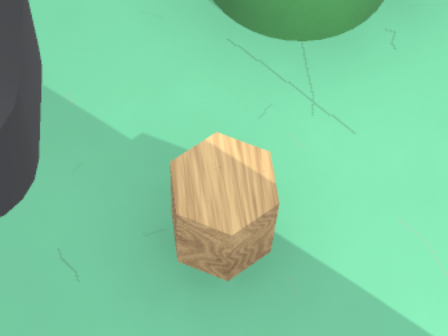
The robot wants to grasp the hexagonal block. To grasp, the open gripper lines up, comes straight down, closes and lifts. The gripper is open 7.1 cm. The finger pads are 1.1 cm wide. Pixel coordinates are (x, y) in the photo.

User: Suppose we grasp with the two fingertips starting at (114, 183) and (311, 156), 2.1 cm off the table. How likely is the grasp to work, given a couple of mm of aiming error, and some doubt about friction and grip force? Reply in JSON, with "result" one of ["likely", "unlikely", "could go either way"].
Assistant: {"result": "could go either way"}
